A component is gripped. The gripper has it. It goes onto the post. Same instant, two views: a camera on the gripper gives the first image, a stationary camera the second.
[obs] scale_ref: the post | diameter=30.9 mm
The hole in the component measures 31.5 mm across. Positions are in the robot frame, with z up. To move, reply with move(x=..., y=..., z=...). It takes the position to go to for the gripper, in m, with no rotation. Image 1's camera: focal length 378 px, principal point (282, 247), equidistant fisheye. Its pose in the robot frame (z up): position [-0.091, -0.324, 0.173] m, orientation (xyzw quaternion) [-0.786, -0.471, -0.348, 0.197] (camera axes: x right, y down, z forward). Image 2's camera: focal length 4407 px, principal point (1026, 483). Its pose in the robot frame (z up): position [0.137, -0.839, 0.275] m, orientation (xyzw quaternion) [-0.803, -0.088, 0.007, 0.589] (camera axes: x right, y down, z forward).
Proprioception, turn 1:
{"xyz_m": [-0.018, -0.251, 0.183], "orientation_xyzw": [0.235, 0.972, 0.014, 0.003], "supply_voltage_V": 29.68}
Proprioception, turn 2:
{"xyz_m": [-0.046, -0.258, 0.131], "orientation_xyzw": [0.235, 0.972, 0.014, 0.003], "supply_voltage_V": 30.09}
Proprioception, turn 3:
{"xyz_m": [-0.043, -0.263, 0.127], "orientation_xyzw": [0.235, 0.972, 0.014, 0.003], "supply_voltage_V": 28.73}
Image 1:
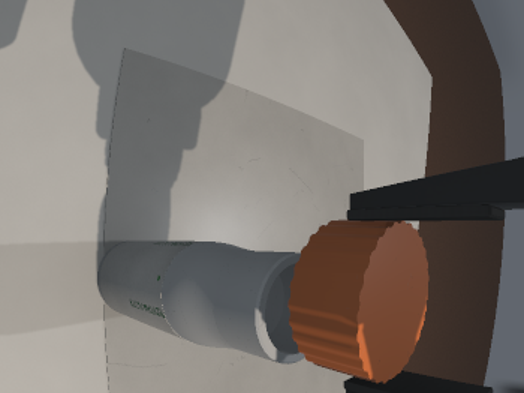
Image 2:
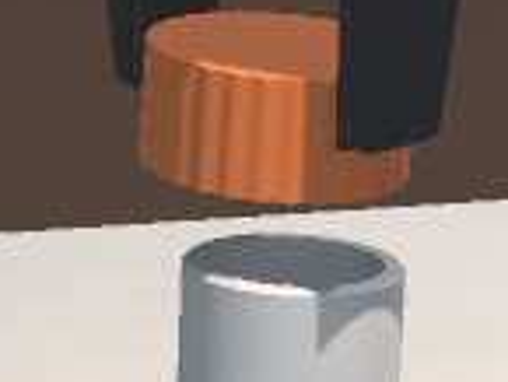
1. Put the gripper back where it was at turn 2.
move(x=-0.046, y=-0.258, z=0.131)
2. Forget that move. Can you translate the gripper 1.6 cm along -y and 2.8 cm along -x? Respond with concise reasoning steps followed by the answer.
Now at [-0.043, -0.263, 0.127]
Move by [-0.028, -0.016, 0.000]
x: -0.043 - 0.028 = -0.071
y: -0.263 - 0.016 = -0.279
z: 0.127 + 0.000 = 0.127
Final answer: move(x=-0.071, y=-0.279, z=0.127)
